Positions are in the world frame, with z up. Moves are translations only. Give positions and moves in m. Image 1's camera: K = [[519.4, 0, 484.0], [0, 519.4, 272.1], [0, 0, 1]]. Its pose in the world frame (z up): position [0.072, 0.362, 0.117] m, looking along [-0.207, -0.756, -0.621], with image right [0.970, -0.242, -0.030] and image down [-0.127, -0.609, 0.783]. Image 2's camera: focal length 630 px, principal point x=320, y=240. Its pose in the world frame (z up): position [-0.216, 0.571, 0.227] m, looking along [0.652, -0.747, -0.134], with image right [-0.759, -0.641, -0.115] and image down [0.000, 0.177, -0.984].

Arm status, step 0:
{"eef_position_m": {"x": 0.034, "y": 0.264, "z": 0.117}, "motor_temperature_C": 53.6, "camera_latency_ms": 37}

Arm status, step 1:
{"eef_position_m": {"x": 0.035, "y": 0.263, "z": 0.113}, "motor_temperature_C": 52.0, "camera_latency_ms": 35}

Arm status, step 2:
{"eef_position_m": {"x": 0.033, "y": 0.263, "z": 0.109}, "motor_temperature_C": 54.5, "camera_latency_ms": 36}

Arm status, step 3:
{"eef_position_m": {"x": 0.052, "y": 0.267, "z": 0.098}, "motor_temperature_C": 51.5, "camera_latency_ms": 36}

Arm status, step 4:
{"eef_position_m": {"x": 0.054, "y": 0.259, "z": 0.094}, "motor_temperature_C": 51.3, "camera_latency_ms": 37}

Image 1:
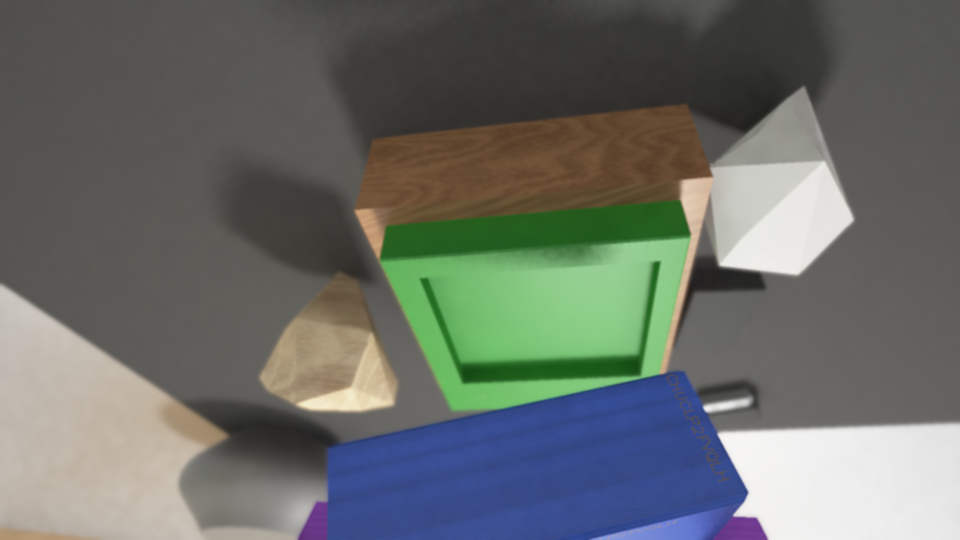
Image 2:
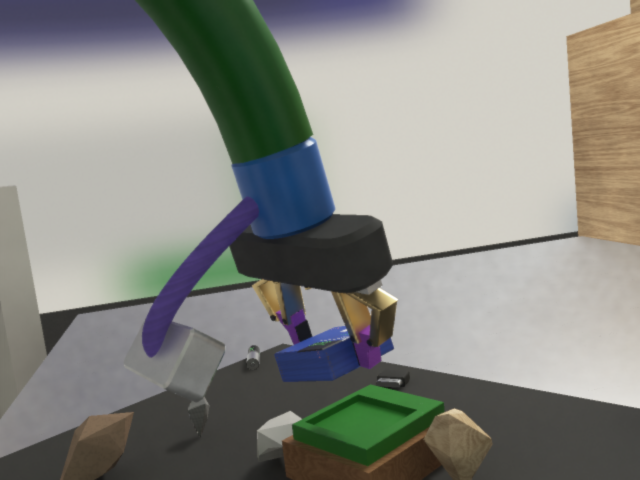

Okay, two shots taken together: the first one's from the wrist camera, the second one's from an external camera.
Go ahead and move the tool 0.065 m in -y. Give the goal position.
{"x": 0.054, "y": 0.194, "z": 0.094}
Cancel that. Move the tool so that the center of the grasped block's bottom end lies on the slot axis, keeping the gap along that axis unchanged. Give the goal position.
{"x": 0.058, "y": 0.236, "z": 0.094}
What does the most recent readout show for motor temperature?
51.3 C
